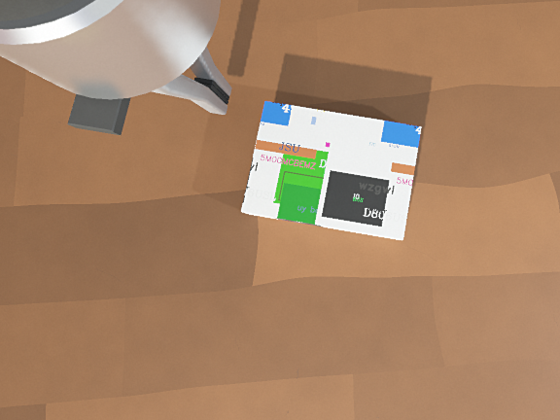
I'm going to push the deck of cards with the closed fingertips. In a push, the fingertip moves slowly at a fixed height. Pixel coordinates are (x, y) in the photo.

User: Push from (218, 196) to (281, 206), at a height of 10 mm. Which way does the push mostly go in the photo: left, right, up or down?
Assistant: right

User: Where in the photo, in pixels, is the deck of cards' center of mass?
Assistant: (334, 171)

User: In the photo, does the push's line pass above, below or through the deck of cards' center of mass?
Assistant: Below it

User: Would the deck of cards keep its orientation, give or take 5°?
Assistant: No
